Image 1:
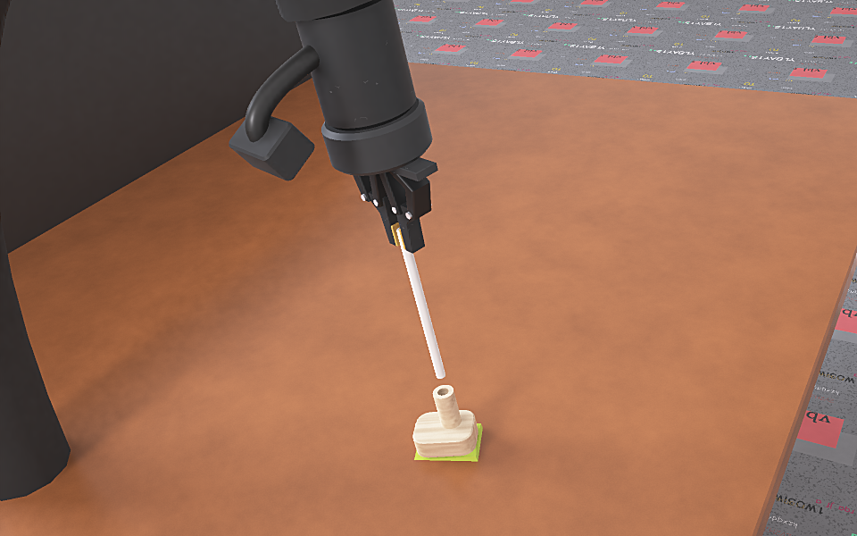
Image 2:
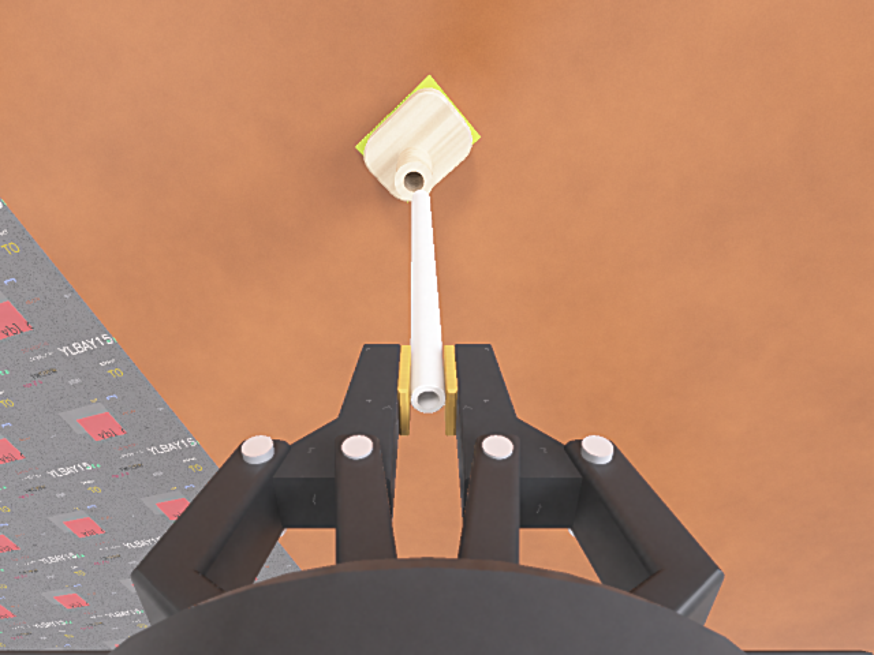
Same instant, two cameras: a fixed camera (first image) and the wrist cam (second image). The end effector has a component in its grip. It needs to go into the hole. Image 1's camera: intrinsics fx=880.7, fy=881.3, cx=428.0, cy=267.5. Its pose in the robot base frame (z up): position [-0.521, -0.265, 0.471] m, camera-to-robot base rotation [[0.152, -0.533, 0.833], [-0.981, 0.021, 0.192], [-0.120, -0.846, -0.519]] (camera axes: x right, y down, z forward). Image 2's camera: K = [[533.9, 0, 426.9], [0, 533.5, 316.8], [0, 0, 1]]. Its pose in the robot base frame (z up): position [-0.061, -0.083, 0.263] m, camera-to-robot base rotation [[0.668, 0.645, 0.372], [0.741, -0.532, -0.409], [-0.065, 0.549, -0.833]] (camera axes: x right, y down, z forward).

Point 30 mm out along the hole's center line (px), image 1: (434, 360)
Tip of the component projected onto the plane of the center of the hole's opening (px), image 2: (420, 190)
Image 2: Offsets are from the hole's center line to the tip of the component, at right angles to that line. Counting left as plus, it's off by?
-2.9 mm
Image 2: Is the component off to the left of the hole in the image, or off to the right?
It's off to the right.
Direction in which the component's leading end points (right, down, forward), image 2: [-0.02, -0.50, 0.87]
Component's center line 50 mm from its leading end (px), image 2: (422, 247)
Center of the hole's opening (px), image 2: (413, 181)
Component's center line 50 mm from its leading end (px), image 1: (426, 321)
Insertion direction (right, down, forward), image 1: [0.22, 0.84, 0.50]
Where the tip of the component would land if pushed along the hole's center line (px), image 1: (444, 387)
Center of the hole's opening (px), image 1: (443, 391)
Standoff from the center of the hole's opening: 11.6 mm
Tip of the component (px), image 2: (420, 198)
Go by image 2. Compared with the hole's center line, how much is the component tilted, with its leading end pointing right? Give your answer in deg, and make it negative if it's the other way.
-1
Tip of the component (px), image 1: (441, 375)
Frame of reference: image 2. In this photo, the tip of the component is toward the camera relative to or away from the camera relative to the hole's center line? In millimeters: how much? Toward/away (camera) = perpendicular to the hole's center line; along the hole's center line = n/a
Away, 3.5 mm
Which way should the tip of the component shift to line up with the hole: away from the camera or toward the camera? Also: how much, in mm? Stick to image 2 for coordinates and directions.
Toward, 3.5 mm
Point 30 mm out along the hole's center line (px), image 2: (412, 204)
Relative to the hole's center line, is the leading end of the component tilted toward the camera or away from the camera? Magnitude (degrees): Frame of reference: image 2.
0°
